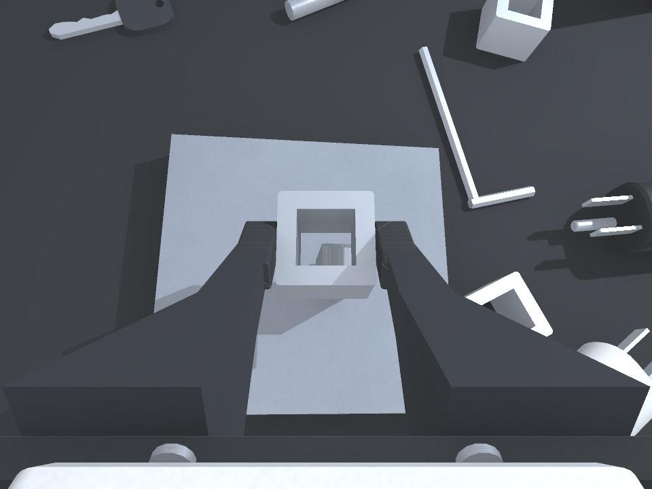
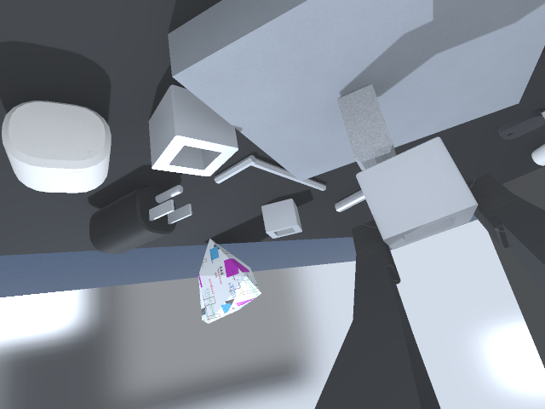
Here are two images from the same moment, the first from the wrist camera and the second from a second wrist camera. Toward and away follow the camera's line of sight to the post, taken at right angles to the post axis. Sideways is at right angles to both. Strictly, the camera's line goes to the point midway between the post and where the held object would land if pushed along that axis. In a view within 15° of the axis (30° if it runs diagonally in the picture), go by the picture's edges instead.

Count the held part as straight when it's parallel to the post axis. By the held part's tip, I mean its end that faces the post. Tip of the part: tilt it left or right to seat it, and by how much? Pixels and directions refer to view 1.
Left by 6°

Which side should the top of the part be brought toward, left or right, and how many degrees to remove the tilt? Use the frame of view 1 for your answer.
Right, 6°

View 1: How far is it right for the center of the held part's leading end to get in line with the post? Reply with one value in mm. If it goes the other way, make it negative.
5.2

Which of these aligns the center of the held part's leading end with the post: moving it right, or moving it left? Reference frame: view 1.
right

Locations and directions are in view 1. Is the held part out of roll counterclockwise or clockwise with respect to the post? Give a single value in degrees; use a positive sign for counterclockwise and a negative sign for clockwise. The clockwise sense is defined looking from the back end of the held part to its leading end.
0

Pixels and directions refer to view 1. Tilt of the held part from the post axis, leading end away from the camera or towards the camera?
away
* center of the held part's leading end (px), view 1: [326, 257]
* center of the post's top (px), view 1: [342, 261]
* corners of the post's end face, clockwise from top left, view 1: [327, 247], [356, 247], [357, 276], [327, 275]
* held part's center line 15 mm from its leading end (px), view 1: [326, 243]
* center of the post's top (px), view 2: [377, 162]
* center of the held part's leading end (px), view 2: [399, 169]
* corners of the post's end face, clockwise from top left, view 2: [361, 162], [389, 152], [393, 162], [366, 171]
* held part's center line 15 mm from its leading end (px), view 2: [419, 210]
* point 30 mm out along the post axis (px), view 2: [405, 248]
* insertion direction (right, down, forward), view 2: [-0.18, -0.93, 0.33]
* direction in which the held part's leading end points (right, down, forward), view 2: [-0.28, -0.89, 0.36]
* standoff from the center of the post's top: 4.8 mm
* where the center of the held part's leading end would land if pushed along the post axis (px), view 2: [395, 156]
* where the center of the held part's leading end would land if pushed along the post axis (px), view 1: [324, 260]
